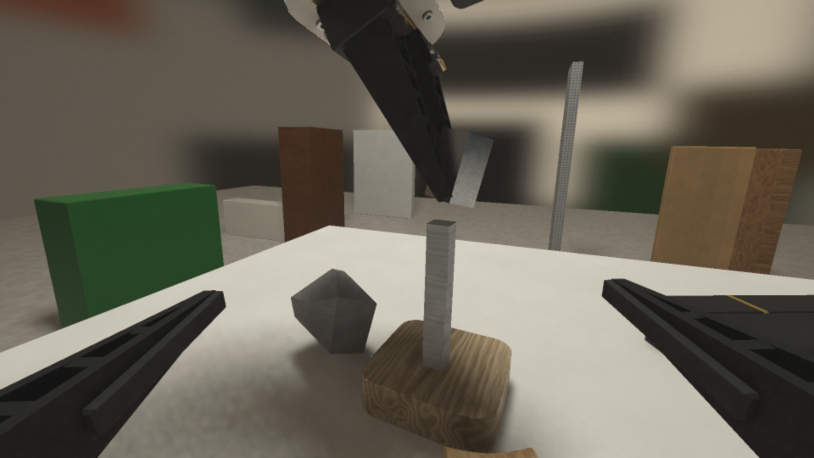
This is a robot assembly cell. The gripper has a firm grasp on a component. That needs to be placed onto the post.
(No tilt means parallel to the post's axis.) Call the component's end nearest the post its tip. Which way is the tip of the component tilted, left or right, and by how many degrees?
Left, 13 degrees
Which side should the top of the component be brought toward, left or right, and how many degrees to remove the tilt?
Left, 13°
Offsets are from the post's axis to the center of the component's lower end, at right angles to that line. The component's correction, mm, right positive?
-2.1 mm
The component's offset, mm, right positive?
2.1 mm
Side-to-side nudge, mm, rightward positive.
-2.1 mm
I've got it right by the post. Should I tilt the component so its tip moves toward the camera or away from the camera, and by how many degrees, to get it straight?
Tip away from the camera, 2°
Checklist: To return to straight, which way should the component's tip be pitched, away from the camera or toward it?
The tip should be pitched 2° away from the camera.
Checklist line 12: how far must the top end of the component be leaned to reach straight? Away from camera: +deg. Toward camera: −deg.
-2°
